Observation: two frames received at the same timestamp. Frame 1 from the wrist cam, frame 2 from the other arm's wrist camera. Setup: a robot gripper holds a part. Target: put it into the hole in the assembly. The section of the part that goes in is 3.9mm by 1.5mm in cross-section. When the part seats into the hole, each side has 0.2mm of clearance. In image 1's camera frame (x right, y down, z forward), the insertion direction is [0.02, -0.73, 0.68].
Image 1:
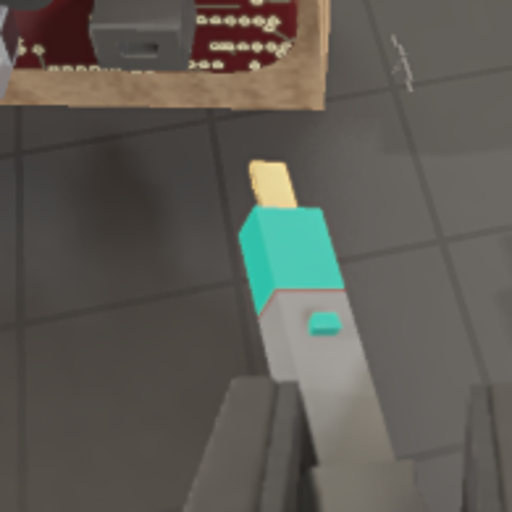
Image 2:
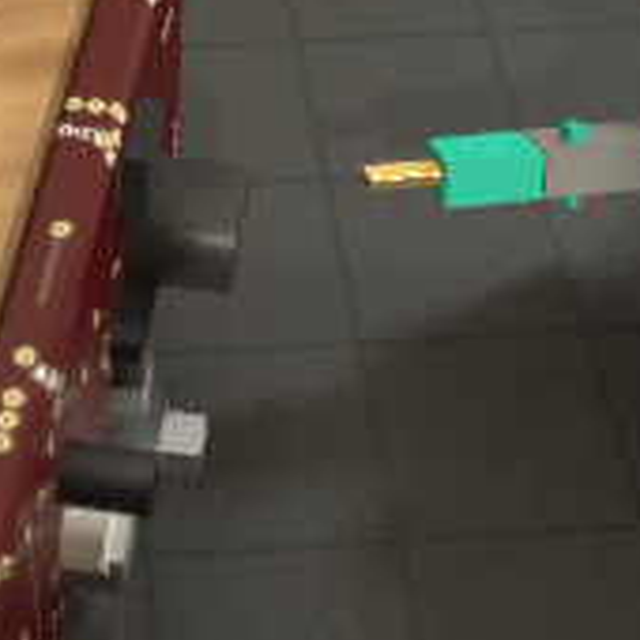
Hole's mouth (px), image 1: (138, 50)
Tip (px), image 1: (265, 167)
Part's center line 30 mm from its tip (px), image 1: (339, 446)
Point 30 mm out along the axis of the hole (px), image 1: (80, 309)
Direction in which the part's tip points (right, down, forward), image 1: [-0.27, -0.70, 0.66]
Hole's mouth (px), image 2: (240, 230)
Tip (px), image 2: (366, 179)
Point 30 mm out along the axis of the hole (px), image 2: (588, 275)
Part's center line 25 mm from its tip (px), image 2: (620, 156)
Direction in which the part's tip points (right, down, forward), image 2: [-0.99, 0.10, -0.07]
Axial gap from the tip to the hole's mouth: 11 mm
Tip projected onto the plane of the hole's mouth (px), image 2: (256, 166)
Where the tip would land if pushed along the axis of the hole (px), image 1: (273, 87)
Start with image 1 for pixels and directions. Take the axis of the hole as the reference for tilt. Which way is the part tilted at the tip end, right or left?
Left
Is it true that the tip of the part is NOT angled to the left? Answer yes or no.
no
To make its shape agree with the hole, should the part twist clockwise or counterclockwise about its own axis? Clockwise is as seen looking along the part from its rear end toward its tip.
Counterclockwise
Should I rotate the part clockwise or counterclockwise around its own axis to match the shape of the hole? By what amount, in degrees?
Counterclockwise, 25.5°
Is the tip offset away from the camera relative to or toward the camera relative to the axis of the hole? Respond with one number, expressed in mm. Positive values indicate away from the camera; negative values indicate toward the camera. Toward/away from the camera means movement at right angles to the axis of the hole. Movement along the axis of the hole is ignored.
3
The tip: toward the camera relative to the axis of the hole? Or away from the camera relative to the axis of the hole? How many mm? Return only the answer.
Away, 3 mm
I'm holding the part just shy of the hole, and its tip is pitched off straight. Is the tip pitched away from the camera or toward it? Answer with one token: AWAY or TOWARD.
AWAY
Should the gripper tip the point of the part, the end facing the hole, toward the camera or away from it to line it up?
Toward the camera
